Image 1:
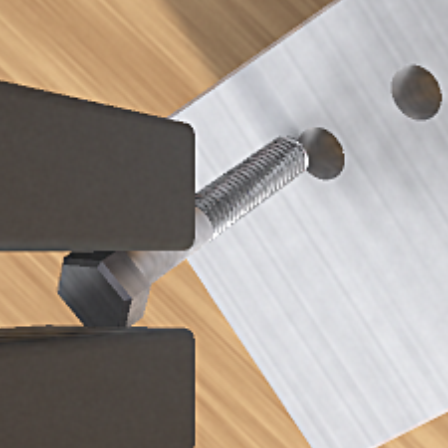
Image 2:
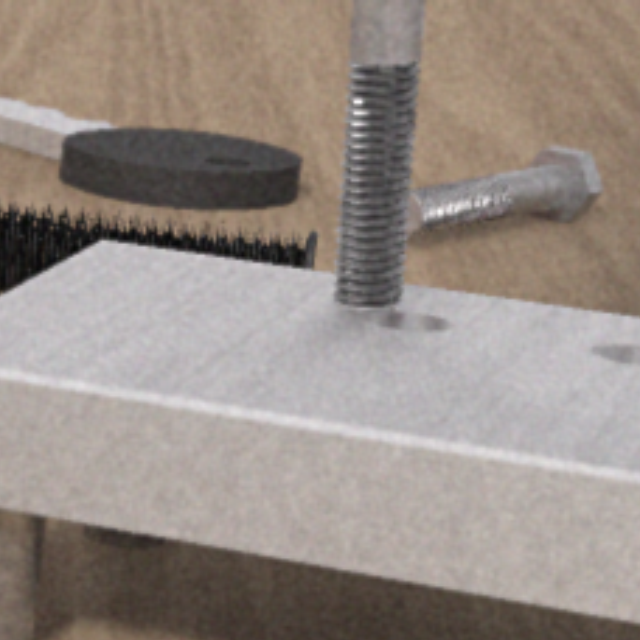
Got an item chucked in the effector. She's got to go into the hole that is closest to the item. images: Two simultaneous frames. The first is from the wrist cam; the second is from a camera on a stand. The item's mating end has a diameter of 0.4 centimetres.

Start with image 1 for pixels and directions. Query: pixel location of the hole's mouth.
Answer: [320, 153]

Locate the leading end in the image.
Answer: [290, 154]

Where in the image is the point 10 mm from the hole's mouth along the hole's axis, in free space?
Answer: [251, 187]

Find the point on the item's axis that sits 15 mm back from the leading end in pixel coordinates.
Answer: [187, 227]

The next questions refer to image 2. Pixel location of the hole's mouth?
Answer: [408, 321]

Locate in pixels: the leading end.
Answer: [367, 303]

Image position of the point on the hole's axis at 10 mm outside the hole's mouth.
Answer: [436, 146]

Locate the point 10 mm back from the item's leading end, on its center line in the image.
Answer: [379, 133]

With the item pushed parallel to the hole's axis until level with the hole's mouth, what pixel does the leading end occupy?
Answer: [366, 309]

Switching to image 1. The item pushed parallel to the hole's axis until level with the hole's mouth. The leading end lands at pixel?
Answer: [293, 153]

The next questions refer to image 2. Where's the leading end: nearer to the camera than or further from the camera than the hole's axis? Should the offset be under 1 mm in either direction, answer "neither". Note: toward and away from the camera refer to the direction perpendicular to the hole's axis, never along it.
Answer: Further

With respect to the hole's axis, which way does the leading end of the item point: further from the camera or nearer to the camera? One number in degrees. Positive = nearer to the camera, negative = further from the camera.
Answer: -6

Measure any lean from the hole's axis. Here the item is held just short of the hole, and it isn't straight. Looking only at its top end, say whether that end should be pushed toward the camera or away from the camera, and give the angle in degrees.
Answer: Away from the camera, 6°

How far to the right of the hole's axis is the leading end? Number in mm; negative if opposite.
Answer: -2.4

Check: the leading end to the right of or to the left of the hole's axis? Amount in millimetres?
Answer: Left, 2.4 mm

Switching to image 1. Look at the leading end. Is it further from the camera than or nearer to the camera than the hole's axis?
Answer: Further

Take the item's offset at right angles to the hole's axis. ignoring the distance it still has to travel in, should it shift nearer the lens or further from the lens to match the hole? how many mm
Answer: nearer the lens, 2.8 mm
